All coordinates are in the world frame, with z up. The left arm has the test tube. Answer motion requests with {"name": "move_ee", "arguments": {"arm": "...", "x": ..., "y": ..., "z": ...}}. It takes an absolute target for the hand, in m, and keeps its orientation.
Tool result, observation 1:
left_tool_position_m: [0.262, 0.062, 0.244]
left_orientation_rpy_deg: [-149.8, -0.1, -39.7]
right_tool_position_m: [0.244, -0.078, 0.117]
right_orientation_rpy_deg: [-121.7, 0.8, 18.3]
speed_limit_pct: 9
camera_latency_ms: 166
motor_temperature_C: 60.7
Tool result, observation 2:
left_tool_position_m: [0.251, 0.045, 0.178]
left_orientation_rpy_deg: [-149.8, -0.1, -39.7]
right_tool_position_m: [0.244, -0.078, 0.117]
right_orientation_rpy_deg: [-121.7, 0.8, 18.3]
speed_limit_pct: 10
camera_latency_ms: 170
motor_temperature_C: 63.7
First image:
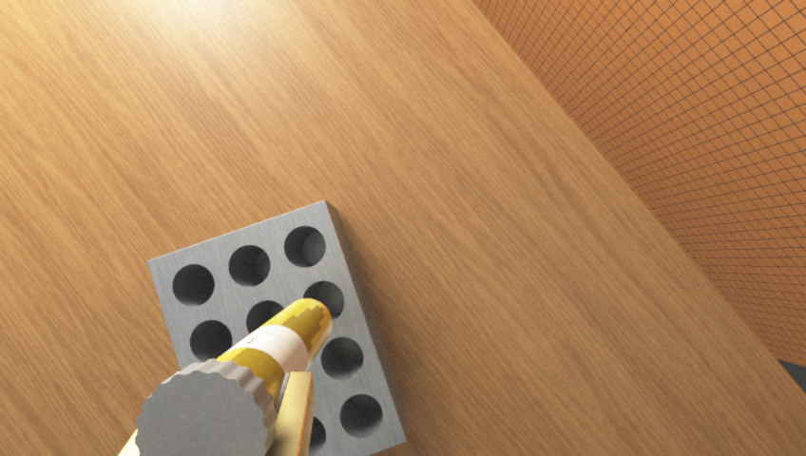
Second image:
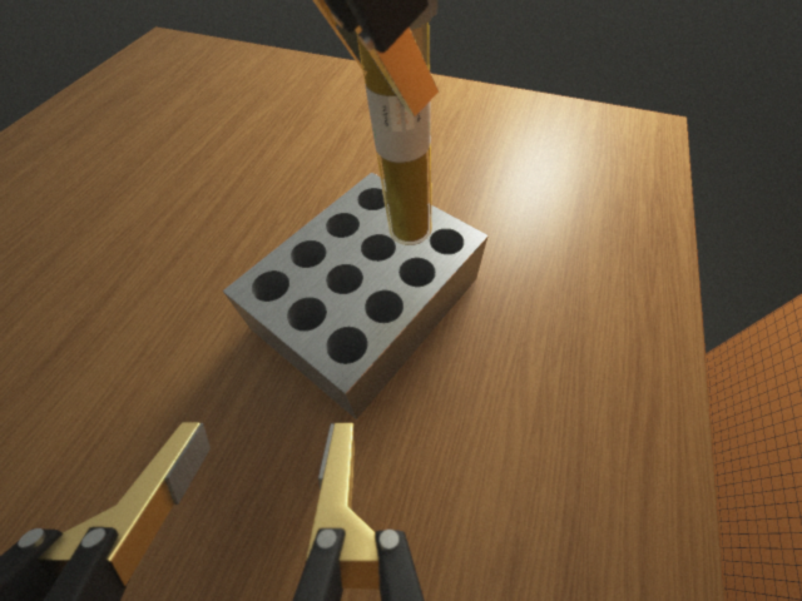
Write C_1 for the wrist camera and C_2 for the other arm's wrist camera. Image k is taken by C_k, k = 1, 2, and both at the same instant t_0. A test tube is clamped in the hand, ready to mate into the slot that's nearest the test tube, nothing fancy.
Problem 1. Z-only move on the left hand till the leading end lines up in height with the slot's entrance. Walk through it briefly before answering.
Now at [0.251, 0.045, 0.178]
Move by [0.000, 0.000, -0.045]
x: 0.251 + 0.000 = 0.251
y: 0.045 + 0.000 = 0.045
z: 0.178 - 0.045 = 0.133
Answer: {"name": "move_ee", "arguments": {"arm": "left", "x": 0.251, "y": 0.045, "z": 0.133}}
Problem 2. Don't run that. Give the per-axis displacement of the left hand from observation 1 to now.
[-0.011, -0.017, -0.066]
